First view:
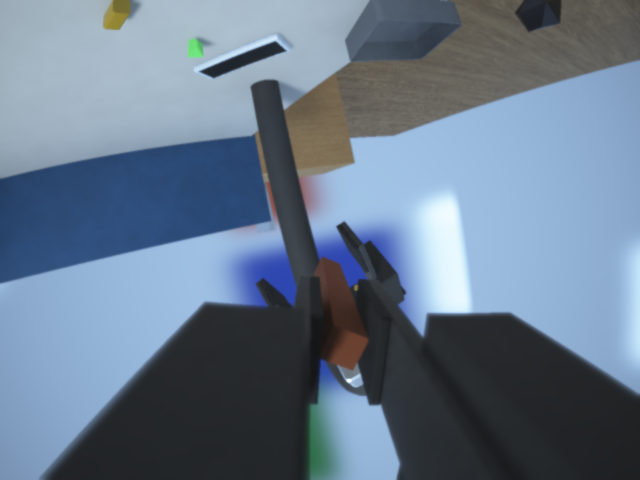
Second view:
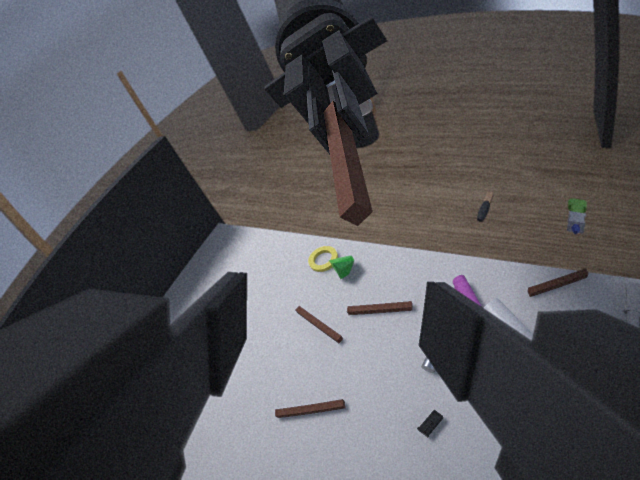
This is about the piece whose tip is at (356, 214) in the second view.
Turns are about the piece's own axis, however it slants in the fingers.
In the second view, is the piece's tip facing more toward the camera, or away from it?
Toward

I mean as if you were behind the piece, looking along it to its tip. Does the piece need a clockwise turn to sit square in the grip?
No

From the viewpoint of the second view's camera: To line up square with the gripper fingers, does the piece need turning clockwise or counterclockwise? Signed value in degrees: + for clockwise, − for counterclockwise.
20.0

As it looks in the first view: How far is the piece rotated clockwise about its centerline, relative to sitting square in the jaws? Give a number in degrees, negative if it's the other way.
20.0
